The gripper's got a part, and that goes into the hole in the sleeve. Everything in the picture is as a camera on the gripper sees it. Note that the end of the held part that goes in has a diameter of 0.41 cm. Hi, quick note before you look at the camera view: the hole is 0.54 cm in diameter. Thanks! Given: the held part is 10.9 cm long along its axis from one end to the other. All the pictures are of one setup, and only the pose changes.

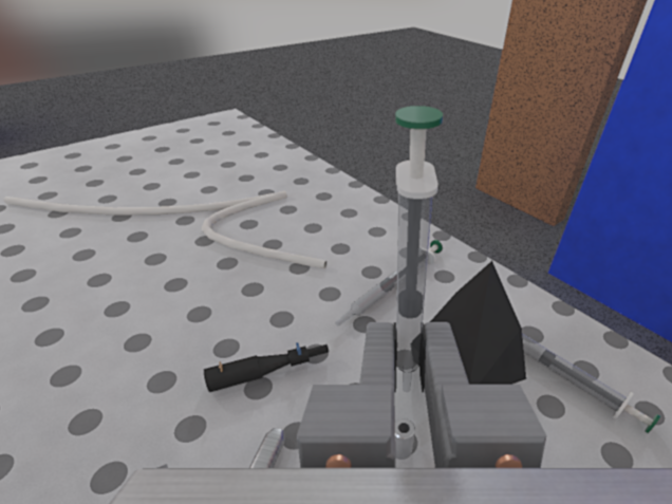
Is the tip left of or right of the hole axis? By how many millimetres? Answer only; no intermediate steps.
0.7 mm left

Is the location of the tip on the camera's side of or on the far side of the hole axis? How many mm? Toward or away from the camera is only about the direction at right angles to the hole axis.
5.1 mm to the far side

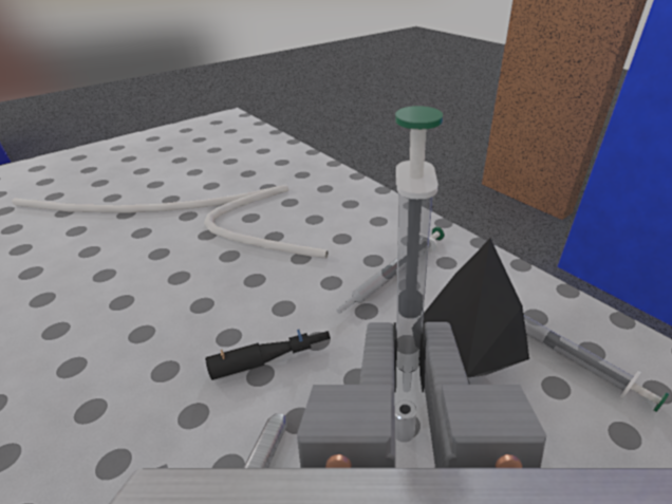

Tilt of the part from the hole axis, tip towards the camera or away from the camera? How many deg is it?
0 degrees

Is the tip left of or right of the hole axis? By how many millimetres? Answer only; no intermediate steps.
0.2 mm right

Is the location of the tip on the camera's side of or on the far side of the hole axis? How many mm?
0.2 mm to the far side

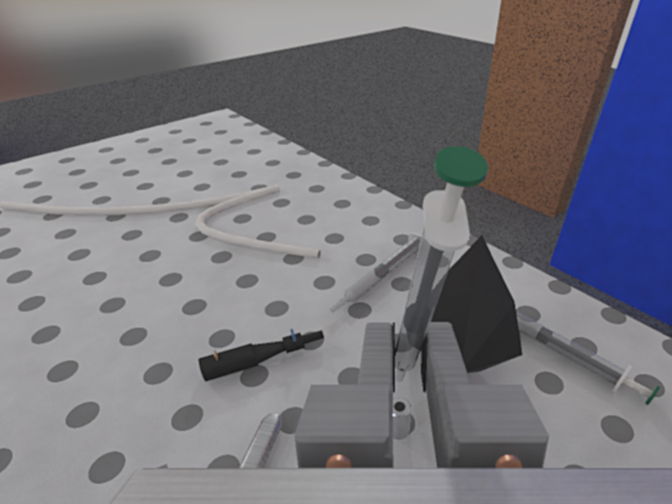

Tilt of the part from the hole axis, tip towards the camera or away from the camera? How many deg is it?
13 degrees away

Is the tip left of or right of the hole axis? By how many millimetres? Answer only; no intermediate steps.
0.5 mm left

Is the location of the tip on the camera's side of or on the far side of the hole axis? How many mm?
4.4 mm to the far side

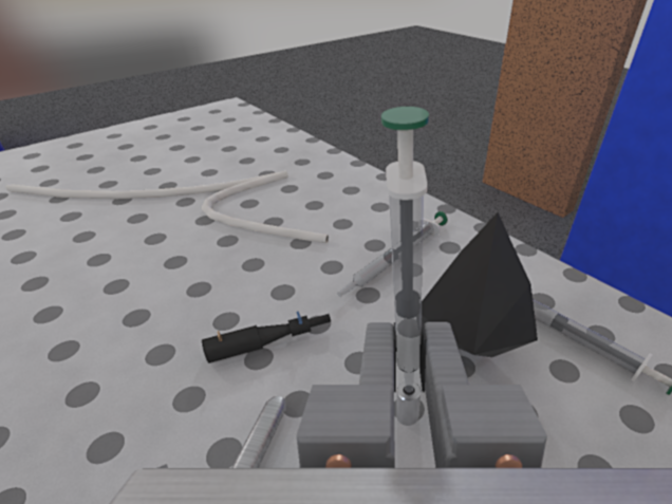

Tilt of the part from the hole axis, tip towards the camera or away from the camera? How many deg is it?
0 degrees

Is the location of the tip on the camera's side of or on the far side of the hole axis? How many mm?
1.5 mm to the camera's side

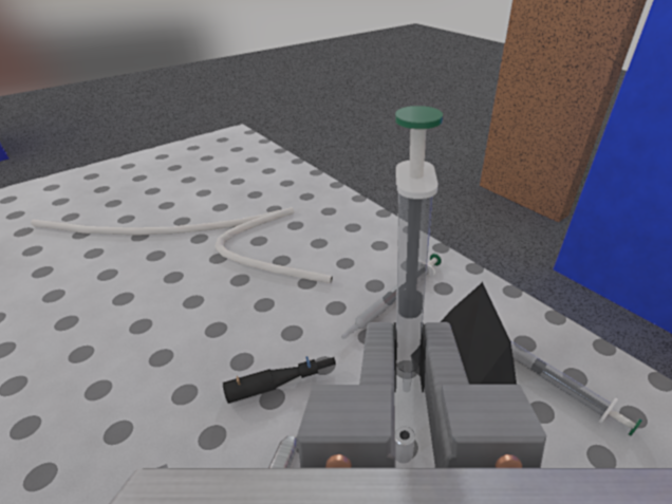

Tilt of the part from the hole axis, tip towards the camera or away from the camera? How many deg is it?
1 degree towards

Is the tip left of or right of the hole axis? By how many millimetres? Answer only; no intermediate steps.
0.6 mm left

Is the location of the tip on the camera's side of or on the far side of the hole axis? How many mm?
2.1 mm to the camera's side

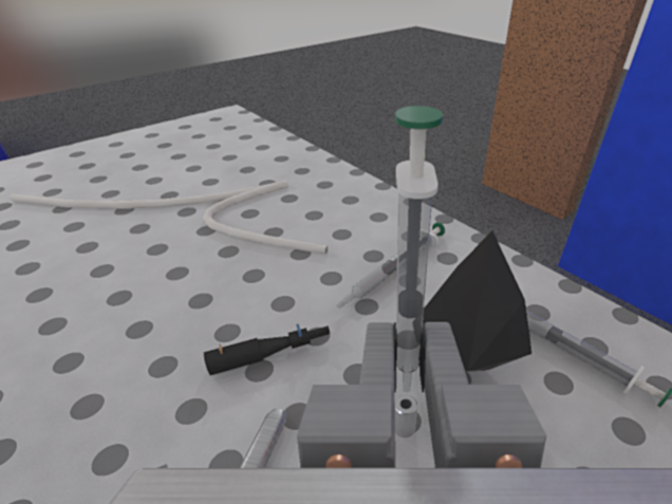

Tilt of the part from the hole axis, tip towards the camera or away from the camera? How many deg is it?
0 degrees

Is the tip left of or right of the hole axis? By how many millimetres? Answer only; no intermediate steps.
0.0 mm

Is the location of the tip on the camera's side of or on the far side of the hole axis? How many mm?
0.0 mm

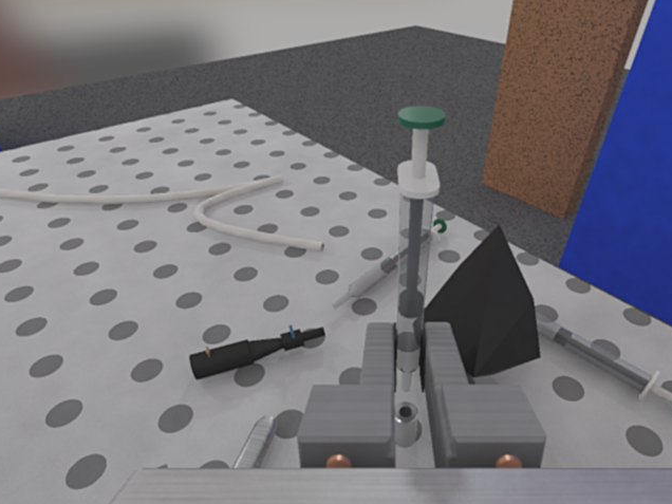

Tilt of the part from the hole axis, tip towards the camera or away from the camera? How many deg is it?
0 degrees

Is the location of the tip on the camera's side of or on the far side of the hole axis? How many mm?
9.6 mm to the far side

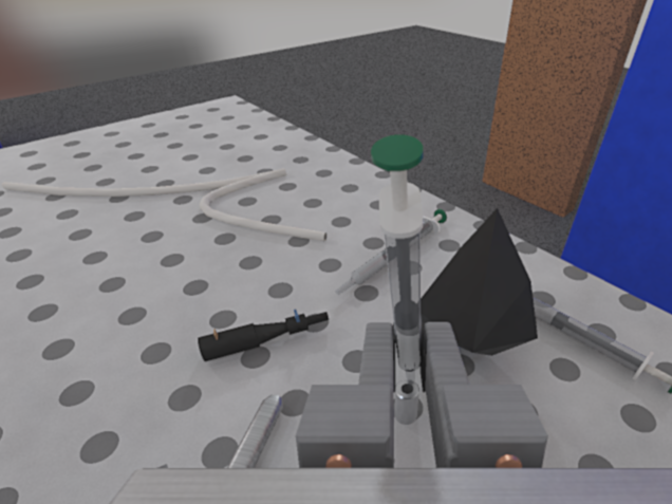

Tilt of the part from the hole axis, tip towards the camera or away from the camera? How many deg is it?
11 degrees away

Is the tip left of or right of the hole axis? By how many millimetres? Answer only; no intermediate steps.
1.3 mm right

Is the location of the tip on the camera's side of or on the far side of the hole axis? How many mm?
3.8 mm to the far side
